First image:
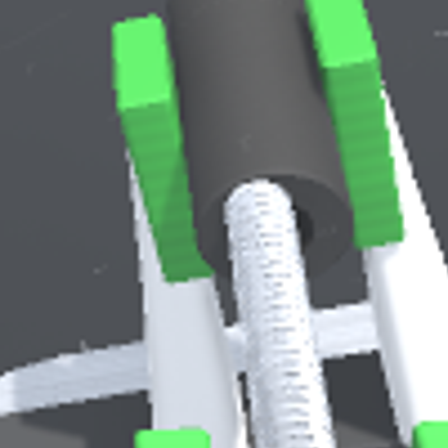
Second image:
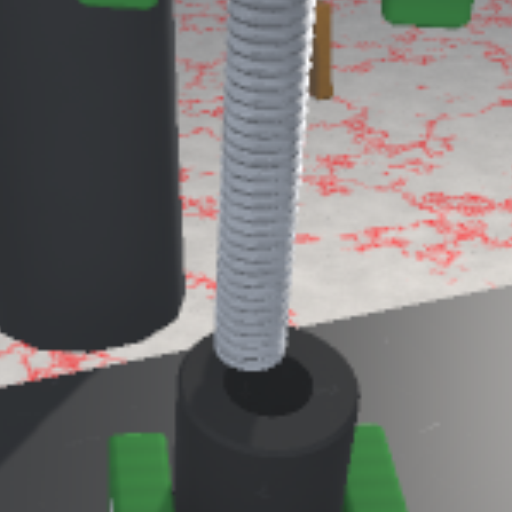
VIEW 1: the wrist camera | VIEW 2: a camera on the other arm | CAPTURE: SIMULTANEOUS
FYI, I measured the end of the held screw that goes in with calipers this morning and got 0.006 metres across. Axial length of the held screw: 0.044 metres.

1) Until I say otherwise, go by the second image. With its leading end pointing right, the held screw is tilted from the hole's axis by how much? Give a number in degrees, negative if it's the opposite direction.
1
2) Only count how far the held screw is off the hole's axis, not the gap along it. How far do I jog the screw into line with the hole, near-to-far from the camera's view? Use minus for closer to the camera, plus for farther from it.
-3.4 mm
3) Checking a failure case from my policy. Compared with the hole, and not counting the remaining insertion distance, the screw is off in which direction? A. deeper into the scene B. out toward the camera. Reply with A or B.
A
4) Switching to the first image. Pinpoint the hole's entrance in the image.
(274, 232)
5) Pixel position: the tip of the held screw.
(258, 205)
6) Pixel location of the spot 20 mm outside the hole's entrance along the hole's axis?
(305, 398)
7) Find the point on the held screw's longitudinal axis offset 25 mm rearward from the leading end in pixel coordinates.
(290, 412)
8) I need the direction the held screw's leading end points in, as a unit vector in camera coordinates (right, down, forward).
[0.03, -0.58, 0.81]
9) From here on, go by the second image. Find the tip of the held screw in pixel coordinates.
(249, 347)
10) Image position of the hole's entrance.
(267, 382)
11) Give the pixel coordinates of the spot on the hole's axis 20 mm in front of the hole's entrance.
(287, 187)
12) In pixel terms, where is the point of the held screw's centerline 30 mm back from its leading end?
(269, 30)
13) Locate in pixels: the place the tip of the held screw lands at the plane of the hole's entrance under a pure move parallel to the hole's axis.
(249, 349)
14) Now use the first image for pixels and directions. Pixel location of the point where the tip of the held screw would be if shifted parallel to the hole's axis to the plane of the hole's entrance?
(257, 204)
